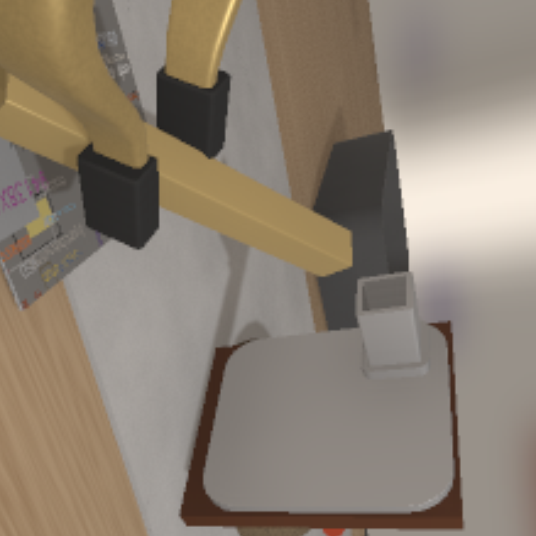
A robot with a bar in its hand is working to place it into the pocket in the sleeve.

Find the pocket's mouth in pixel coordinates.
(384, 293)
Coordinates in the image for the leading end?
(335, 254)
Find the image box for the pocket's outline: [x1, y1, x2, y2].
[361, 275, 406, 311]
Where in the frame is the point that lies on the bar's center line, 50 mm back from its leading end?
(195, 186)
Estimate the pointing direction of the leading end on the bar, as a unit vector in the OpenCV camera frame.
[0.76, 0.14, 0.63]
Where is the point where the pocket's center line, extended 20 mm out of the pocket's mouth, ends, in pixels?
(372, 235)
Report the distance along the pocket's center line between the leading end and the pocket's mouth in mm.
14.0 mm
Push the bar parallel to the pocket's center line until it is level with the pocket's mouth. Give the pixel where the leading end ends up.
(345, 292)
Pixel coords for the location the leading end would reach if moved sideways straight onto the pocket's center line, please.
(376, 253)
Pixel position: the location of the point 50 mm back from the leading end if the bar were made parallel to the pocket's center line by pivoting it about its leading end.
(288, 70)
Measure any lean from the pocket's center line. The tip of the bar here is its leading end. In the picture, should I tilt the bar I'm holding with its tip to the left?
Yes
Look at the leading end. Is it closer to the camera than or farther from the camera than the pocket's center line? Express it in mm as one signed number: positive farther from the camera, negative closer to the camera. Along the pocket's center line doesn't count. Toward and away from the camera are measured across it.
4.2
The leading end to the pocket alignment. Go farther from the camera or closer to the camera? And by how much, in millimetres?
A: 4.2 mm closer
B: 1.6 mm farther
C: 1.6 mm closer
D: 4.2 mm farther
A
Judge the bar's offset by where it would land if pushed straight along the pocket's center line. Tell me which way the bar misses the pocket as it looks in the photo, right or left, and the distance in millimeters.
Left, 9.8 millimeters
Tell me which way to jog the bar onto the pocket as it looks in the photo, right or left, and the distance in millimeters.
Right, 9.8 millimeters
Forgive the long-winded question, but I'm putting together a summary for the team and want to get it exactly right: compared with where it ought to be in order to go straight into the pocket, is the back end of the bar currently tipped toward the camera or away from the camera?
Toward
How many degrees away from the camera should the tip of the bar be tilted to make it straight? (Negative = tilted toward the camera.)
-21°
